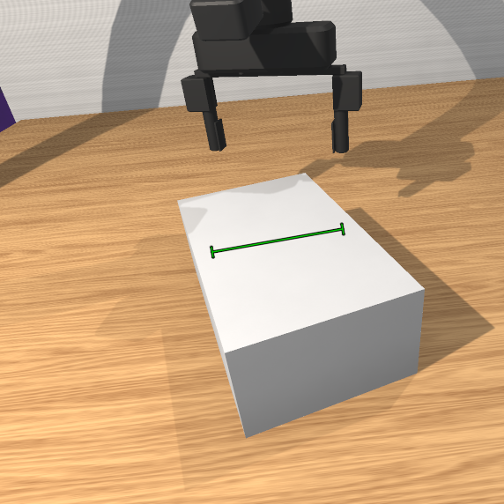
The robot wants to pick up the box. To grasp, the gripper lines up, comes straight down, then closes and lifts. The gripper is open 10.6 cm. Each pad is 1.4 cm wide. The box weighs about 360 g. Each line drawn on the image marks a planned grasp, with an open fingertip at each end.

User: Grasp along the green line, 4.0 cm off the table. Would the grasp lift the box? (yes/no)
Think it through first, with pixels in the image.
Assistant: Open fingertips: (212, 252) and (342, 229)
Way in: a finger hits the box at (203, 226).
Answer: no
